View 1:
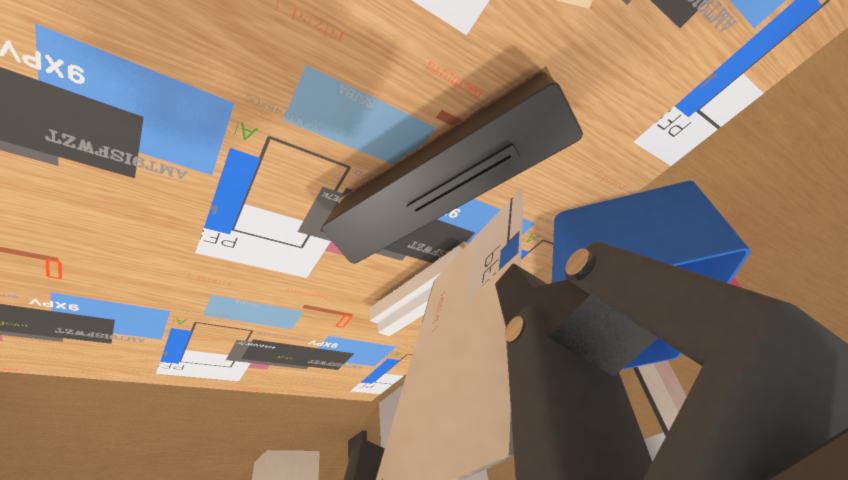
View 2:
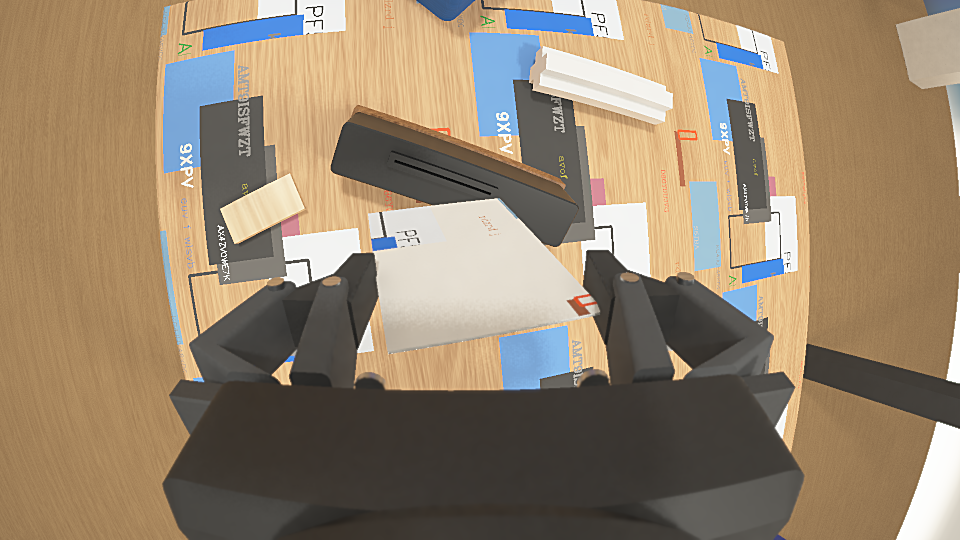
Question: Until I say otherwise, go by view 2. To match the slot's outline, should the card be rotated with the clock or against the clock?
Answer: with

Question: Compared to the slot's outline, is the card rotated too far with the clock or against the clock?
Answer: against

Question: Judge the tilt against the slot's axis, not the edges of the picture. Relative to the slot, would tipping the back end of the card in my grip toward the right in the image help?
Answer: No

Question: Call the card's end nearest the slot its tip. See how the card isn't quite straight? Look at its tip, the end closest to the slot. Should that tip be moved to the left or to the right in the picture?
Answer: Right

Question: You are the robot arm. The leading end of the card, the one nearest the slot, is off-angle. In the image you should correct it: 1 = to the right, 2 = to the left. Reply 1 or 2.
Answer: 1

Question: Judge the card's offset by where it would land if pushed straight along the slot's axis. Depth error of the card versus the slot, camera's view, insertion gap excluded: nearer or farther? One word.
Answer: nearer

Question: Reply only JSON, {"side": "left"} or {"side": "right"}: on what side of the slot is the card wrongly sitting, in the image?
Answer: {"side": "left"}
